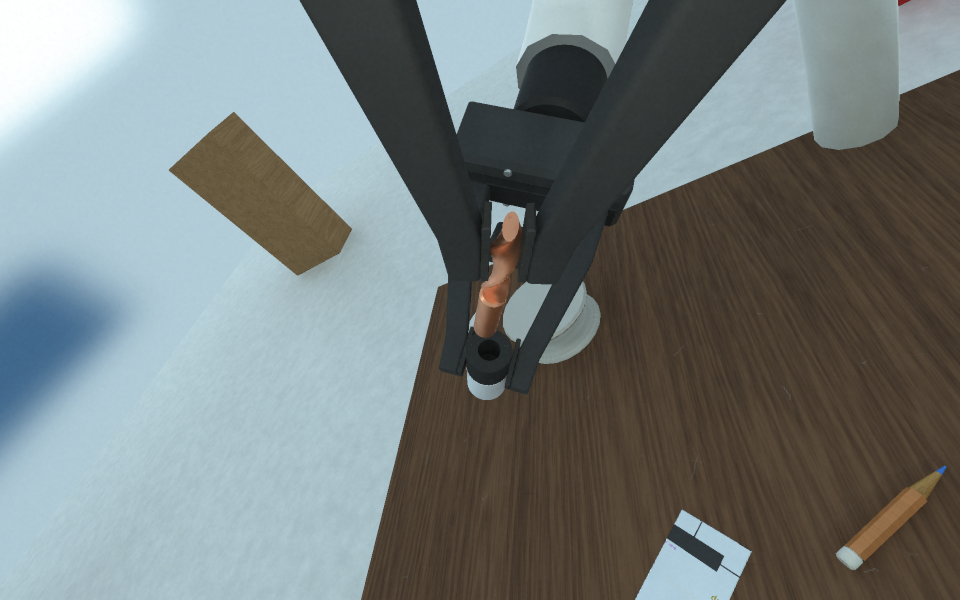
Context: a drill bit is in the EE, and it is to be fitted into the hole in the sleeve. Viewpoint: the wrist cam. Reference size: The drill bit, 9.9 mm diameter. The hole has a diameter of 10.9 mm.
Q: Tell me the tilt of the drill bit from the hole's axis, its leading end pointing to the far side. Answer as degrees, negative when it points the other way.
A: 4

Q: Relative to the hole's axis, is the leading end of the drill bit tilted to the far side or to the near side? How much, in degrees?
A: far side, 4°

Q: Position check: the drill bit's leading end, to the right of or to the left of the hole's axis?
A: left

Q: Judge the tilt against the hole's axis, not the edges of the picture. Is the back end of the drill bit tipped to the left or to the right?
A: right
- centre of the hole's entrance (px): (489, 350)
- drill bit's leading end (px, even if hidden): (484, 327)
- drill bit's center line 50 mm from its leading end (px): (499, 271)
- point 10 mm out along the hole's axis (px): (489, 341)
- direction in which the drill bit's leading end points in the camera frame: [-0.08, 0.42, 0.91]
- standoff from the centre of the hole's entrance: 26 mm
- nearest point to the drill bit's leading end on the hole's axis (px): (491, 327)
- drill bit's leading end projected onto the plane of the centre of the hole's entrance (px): (483, 350)
